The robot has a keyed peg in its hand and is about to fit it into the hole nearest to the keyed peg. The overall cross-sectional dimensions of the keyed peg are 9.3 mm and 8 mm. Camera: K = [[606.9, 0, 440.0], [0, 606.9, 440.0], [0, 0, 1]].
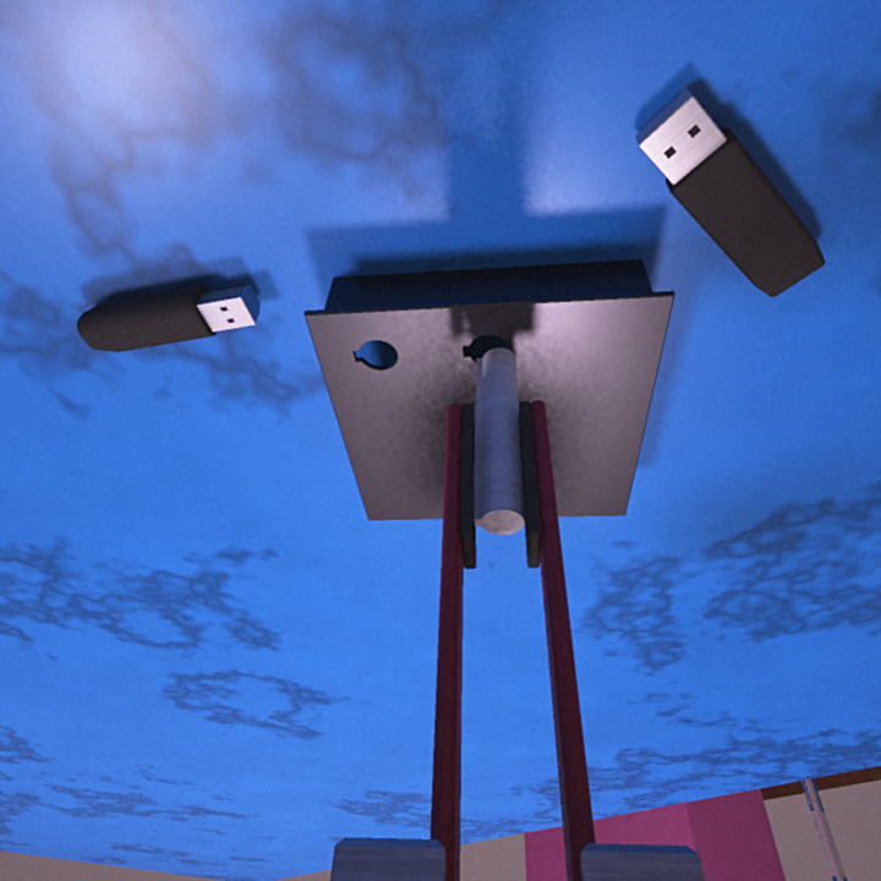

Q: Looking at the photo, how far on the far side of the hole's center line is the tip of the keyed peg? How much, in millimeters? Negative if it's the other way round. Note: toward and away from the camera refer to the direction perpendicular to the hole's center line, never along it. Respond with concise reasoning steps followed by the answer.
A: Tip at (499, 361), hole at (488, 350)
Gap along the axis ≈ 1.2 mm
Pushed straight in, it lands at (499, 357)
Its miss has a component of 7.8 px away from the camera
Scale that way ≈ 3.31 px/mm
Offset = 7.8 / 3.31 = 2.4 mm
So: 2.4
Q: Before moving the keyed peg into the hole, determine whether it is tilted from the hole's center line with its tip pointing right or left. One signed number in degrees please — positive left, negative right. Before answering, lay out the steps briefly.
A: Tip at (499, 361)
30 mm back along its center line: (501, 457)
If it were straight, that would be at (502, 457)
The difference has a component of 1.6 px left
At about 4.97 px/mm, that's 1.6 / 4.97 = 0.3 mm
Its tail end leans asin(0.3 / 30) = 1° that way, so its tip points right
So: -1
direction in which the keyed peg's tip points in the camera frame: [0.05, -0.74, 0.67]
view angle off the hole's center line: 39 degrees
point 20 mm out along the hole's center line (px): (489, 410)
